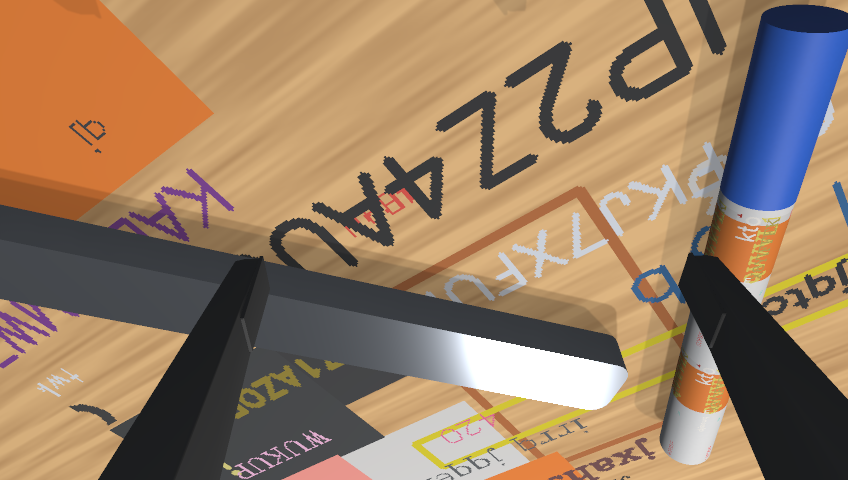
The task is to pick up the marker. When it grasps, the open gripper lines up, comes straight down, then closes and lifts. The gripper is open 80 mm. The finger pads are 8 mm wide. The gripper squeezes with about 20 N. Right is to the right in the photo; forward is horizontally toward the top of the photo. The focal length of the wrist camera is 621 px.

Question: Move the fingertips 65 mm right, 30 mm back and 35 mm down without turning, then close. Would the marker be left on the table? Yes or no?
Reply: No

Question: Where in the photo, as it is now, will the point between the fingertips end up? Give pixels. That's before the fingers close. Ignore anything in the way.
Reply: (700, 270)

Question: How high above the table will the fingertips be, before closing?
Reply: 3 mm
